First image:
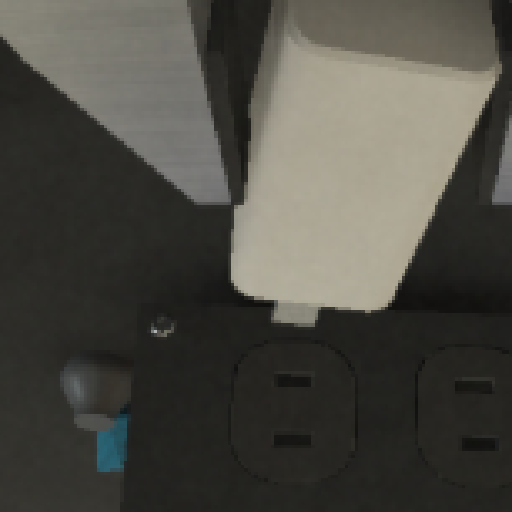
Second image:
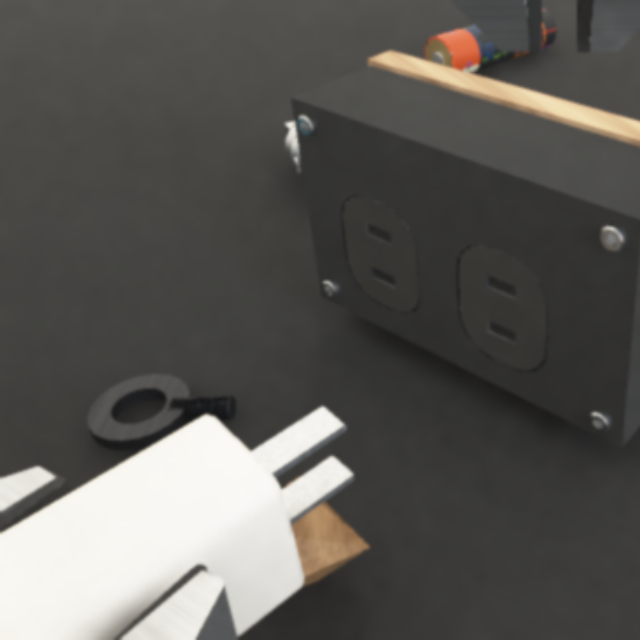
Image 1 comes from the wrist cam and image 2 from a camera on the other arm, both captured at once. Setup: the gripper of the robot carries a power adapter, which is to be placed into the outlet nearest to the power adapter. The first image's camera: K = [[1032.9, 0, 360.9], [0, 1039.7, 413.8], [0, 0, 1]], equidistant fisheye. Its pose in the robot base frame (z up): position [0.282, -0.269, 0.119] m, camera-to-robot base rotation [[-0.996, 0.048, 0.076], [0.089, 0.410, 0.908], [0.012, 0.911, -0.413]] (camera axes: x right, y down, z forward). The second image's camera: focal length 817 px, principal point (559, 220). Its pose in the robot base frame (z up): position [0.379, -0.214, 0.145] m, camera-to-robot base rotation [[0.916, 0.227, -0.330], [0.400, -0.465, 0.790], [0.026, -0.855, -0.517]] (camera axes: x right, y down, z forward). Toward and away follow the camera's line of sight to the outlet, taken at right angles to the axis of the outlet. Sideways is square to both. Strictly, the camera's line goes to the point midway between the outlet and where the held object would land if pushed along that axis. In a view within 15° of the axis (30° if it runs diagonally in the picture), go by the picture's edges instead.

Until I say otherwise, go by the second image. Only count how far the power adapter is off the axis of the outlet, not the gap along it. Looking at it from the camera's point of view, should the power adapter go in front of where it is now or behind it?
behind
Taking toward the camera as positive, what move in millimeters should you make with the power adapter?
-2 mm
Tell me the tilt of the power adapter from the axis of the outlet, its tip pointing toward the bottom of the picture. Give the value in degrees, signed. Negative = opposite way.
5
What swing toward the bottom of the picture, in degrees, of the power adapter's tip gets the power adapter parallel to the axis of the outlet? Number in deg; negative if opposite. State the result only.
-5
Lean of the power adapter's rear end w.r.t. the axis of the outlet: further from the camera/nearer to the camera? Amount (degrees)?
Further, 6°
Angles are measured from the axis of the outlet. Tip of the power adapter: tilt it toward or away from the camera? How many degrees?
Away, 6°
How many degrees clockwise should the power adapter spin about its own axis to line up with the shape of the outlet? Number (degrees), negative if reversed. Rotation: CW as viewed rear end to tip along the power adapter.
-1
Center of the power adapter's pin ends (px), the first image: (293, 285)
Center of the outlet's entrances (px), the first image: (293, 408)
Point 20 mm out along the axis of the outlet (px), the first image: (297, 362)
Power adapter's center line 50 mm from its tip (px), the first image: (367, 58)
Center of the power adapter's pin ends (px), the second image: (340, 442)
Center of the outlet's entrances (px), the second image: (501, 310)
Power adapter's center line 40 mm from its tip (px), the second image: (113, 596)
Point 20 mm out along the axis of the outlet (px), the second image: (442, 358)
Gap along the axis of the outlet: 0.049 m
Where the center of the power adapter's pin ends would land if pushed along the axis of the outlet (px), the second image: (506, 306)
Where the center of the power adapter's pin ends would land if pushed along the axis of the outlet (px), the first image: (285, 416)
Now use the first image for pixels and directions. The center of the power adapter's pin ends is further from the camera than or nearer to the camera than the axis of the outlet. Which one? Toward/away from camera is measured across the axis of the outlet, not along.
Nearer
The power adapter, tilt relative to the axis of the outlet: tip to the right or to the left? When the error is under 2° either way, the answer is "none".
Left
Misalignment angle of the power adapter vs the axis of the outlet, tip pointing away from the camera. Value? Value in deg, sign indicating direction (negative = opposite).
-2
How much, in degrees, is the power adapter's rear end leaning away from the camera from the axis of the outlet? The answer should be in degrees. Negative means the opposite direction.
2
